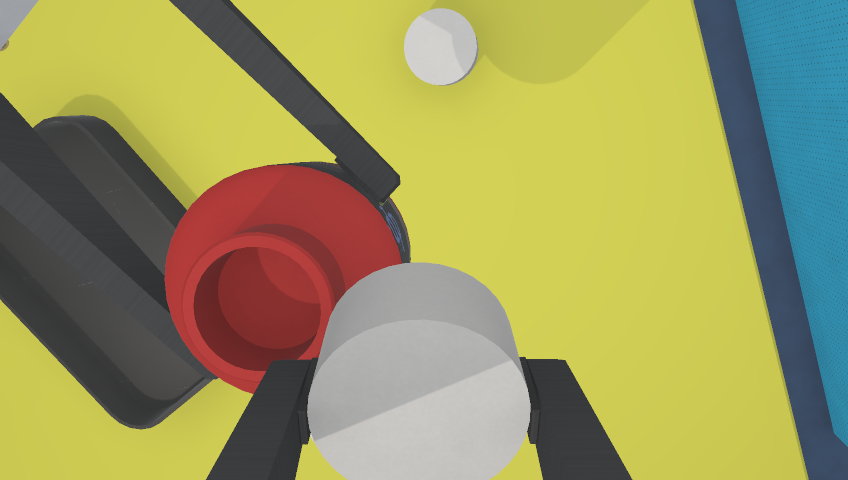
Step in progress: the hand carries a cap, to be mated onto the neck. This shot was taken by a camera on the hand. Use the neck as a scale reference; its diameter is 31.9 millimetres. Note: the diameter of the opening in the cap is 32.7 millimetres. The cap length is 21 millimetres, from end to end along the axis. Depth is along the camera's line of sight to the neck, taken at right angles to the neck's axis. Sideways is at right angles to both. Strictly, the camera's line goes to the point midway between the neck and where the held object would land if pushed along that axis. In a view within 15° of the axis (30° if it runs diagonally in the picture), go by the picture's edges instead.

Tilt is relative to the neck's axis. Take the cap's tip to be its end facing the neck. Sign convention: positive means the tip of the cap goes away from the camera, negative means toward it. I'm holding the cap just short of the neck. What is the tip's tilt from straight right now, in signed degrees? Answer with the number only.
-12

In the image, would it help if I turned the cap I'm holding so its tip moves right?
Yes

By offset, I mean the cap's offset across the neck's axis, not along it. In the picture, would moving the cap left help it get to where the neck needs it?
Yes
